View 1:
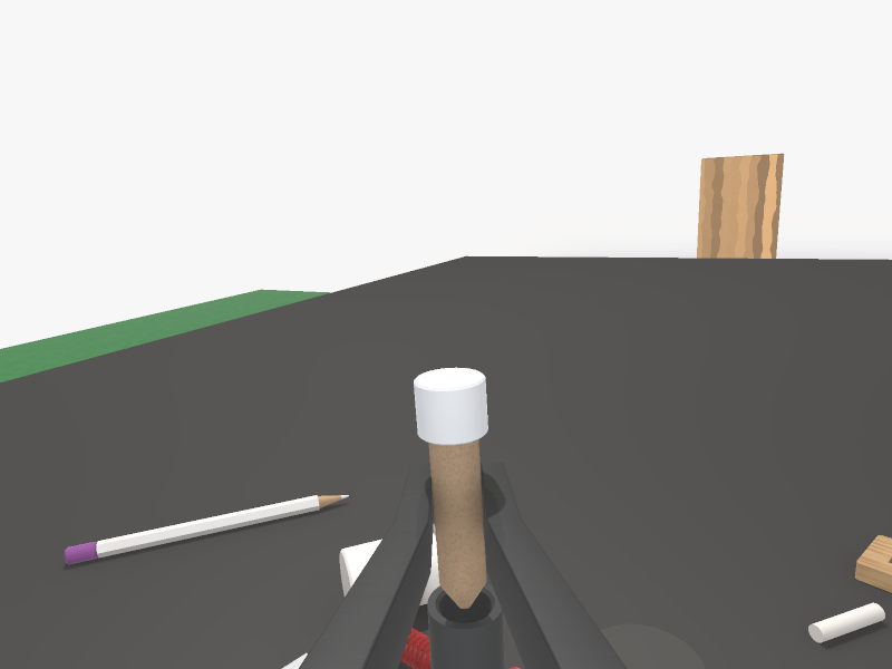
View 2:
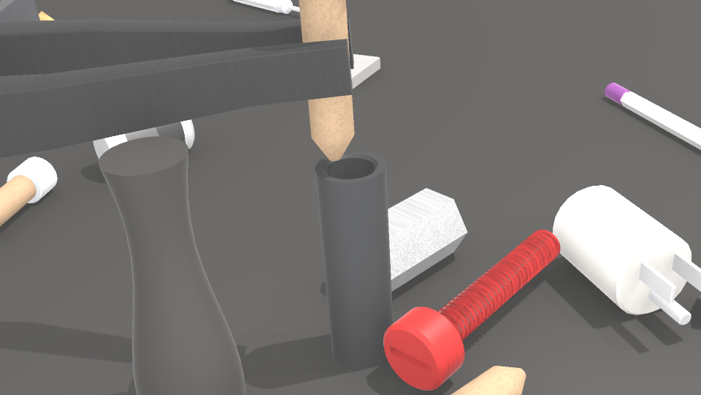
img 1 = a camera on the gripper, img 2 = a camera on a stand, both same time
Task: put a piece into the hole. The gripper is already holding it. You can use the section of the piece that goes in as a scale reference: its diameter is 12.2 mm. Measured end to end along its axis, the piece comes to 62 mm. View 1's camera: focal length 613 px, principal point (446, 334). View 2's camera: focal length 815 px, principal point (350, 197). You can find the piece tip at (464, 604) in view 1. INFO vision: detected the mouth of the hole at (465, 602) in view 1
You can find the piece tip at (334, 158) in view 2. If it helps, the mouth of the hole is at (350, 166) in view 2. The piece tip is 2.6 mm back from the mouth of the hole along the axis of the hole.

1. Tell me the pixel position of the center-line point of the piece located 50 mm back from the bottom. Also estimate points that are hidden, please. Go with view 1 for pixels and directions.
(452, 424)
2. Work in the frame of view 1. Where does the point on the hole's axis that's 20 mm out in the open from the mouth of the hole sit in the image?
(462, 535)
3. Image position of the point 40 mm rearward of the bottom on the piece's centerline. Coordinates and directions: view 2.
(323, 20)
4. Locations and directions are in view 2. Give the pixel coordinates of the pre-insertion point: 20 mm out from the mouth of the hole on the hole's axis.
(345, 101)
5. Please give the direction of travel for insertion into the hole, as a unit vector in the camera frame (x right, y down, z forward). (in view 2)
[0.06, 0.87, 0.48]
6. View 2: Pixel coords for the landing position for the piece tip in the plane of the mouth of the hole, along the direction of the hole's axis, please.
(335, 166)
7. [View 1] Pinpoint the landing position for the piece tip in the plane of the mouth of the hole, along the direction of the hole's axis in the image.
(465, 613)
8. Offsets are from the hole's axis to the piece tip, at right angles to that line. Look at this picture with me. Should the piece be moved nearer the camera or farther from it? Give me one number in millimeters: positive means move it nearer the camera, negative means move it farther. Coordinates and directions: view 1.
-4.3 mm
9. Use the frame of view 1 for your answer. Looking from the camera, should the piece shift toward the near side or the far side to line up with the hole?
Far side
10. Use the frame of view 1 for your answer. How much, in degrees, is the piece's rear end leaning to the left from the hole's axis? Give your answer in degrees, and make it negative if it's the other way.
1.1
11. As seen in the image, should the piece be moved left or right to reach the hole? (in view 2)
Right
